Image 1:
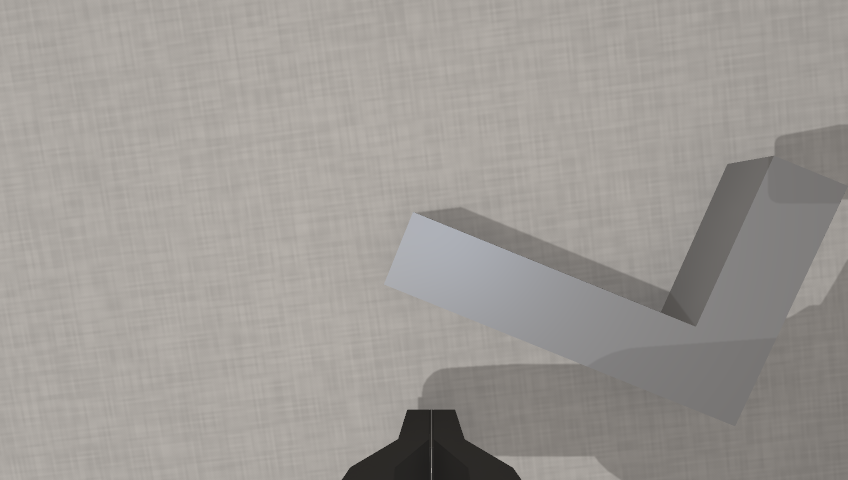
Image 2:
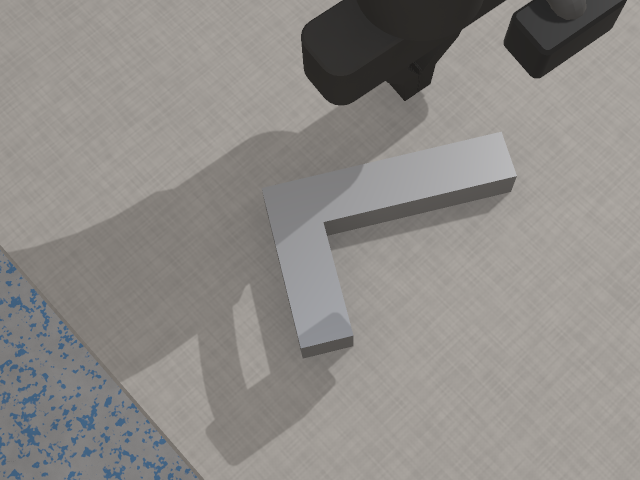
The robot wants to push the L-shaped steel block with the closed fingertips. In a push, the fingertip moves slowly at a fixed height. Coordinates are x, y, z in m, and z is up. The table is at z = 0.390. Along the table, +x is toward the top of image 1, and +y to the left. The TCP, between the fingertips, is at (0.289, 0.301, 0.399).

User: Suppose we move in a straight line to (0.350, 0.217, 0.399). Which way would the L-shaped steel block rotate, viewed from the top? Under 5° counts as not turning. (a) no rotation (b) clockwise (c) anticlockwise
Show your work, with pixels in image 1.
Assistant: The push goes from (431, 429) to (642, 281).
In image 1, it goes mostly right.
The center of mass is at (623, 294).
The push's line passes through the center of mass.
Pushing right, through the center of mass, slides it with almost no turn.
Answer: a

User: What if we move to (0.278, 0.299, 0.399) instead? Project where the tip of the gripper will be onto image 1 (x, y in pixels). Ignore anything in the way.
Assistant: (434, 455)
